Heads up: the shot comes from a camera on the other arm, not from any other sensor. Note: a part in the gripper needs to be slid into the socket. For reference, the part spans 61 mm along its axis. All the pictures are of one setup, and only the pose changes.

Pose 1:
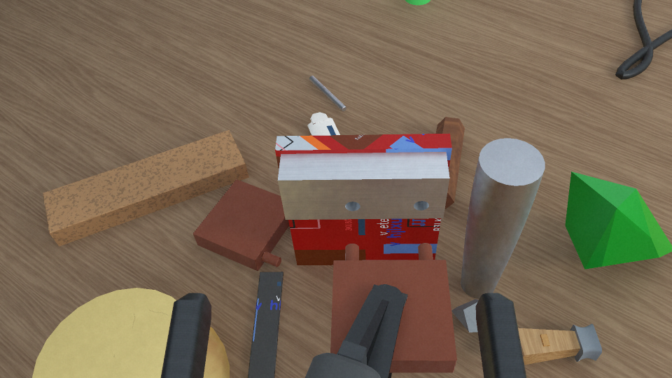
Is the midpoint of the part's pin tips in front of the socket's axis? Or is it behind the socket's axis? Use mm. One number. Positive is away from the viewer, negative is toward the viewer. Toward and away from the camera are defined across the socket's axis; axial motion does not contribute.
0
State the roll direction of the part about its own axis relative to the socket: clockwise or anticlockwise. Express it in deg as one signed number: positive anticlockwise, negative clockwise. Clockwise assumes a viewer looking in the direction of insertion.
0
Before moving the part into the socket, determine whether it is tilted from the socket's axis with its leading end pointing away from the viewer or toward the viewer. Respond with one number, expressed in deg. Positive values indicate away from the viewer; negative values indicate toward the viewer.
0
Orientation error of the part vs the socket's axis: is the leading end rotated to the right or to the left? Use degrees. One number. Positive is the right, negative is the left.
0
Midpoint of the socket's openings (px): [386, 206]
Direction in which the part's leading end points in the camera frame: [0.02, -0.77, 0.63]
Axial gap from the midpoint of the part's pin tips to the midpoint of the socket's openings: 25 mm

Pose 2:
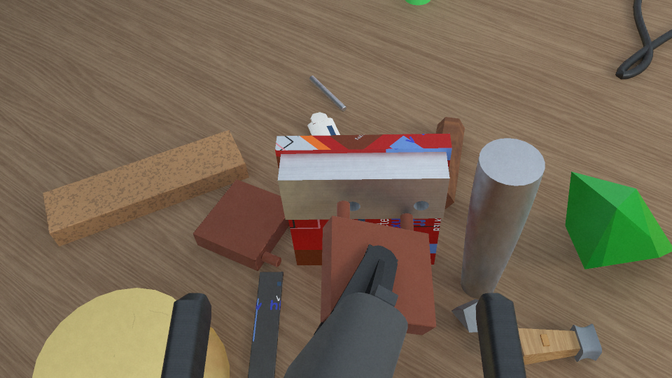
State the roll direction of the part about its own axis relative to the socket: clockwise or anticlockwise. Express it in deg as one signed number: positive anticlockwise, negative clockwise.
-24
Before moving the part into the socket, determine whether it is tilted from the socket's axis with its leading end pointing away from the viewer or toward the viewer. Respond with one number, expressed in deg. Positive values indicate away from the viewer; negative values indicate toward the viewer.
-8
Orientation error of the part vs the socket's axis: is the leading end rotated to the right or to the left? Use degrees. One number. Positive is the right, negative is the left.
0
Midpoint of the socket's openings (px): [386, 206]
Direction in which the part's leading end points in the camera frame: [0.00, -0.86, 0.52]
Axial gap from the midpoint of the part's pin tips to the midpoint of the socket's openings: 2 mm

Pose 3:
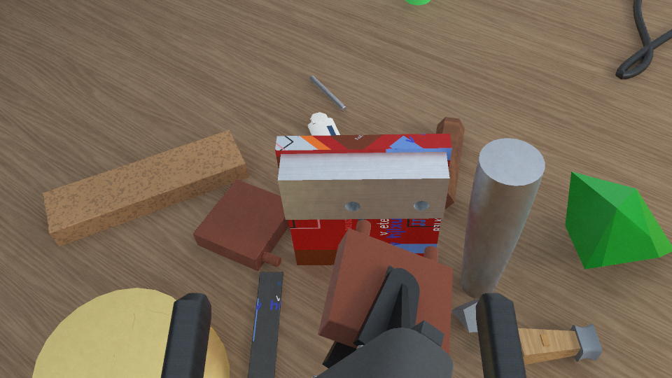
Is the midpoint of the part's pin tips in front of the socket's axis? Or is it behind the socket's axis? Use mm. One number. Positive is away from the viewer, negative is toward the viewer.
-7
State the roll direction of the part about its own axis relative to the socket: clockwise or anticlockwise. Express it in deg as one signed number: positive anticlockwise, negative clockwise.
-23
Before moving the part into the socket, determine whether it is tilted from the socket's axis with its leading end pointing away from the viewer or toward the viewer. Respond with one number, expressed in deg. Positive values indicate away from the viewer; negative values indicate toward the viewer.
7
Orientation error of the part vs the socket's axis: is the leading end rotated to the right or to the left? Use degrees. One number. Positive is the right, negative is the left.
8
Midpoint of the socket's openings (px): [386, 206]
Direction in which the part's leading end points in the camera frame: [0.17, -0.69, 0.70]
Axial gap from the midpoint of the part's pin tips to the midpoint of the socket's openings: 25 mm

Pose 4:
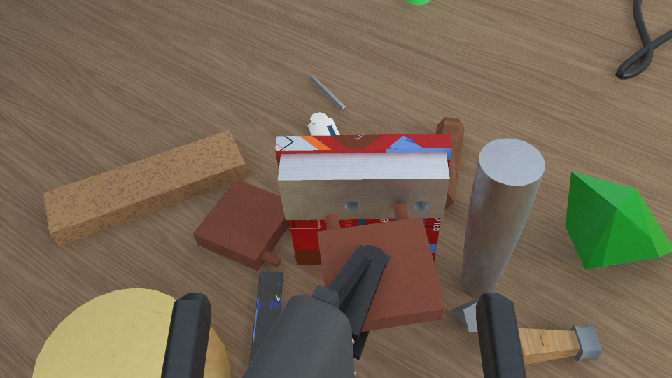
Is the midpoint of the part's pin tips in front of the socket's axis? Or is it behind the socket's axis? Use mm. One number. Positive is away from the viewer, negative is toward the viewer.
-1
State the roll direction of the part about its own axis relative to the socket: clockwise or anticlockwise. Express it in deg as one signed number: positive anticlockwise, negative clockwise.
0
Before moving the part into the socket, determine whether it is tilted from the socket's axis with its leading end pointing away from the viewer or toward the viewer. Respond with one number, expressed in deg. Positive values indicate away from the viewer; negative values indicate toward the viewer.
-5
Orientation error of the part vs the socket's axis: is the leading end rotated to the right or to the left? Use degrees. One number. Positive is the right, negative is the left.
-9
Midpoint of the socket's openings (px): [386, 206]
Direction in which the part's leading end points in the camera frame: [-0.14, -0.81, 0.56]
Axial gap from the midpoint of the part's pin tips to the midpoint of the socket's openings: 3 mm

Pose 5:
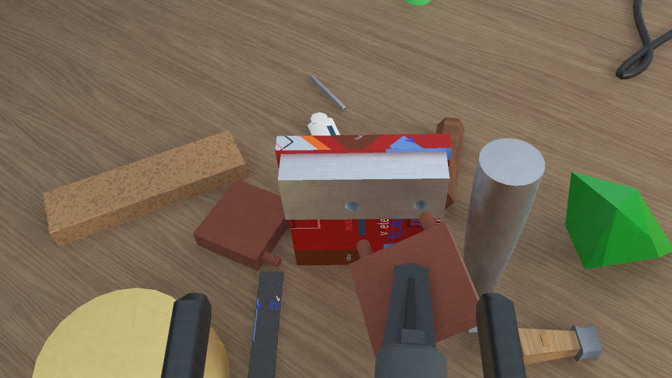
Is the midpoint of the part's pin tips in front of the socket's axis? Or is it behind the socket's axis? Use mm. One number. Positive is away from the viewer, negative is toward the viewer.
6
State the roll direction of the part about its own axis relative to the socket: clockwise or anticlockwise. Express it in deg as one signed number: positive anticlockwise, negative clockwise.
22
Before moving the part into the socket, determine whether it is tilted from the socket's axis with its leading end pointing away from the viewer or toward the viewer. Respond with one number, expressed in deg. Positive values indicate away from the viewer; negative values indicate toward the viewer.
-4
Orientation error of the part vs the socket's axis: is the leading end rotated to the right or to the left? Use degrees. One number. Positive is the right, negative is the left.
-14
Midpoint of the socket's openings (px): [386, 206]
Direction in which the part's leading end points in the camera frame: [-0.24, -0.78, 0.58]
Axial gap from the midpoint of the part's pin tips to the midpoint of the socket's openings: 10 mm

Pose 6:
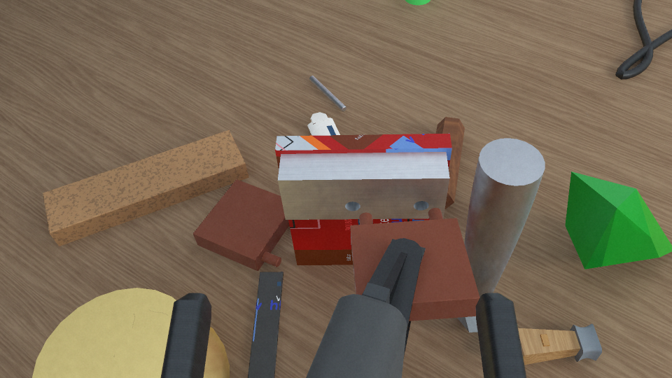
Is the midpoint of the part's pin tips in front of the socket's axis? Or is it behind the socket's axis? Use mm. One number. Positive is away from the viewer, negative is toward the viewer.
1
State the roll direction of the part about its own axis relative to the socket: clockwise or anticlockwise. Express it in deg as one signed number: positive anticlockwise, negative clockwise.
0
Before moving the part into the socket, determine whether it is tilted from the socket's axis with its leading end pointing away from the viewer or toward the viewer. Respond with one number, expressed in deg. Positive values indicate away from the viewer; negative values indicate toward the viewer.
8
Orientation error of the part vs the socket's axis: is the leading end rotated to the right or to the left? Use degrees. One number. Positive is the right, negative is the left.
-5
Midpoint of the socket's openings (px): [386, 206]
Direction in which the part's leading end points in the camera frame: [-0.06, -0.67, 0.74]
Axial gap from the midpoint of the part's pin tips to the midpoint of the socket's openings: 5 mm

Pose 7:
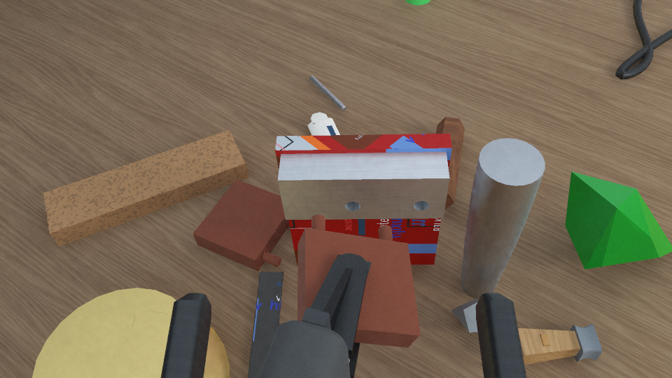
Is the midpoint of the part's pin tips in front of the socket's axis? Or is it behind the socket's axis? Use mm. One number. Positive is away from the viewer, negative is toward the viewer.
-2
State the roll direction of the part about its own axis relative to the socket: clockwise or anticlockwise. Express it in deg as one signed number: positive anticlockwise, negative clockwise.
-20
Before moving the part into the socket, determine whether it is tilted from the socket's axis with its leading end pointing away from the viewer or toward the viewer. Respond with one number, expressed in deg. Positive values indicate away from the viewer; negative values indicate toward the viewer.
0
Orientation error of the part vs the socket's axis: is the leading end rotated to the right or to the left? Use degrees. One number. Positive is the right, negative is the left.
-4
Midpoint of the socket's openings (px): [386, 206]
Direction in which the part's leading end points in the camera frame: [-0.04, -0.78, 0.63]
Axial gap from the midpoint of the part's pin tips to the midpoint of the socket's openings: 12 mm

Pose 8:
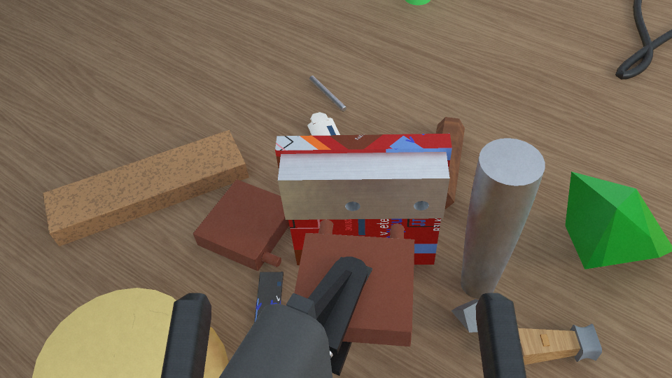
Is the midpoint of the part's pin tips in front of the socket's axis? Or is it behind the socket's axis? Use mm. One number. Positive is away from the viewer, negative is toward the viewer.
-2
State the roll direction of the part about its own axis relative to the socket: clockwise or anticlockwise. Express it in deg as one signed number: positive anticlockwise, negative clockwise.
0
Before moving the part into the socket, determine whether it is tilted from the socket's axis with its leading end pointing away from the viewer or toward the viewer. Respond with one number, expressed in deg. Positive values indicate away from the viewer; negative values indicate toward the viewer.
3
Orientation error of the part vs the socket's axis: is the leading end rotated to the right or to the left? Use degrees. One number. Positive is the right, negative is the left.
5
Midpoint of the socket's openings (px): [386, 206]
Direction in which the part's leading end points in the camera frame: [0.10, -0.74, 0.67]
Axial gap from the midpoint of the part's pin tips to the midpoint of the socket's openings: 13 mm
